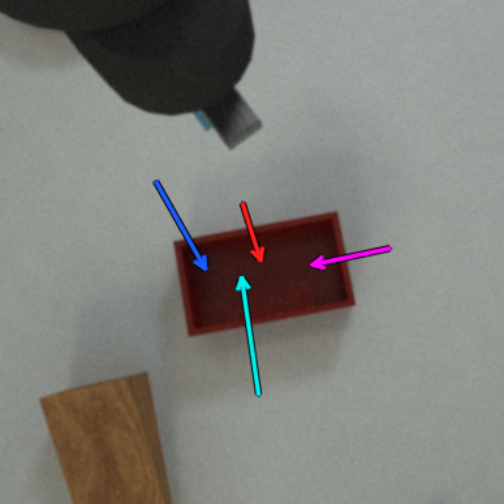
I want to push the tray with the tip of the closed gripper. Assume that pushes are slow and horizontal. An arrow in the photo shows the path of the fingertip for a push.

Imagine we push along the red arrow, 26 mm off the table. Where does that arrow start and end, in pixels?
From [242, 203] to [260, 260]

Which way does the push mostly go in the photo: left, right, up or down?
down

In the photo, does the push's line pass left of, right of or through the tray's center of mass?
Through it

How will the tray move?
It slides along with almost no turn.
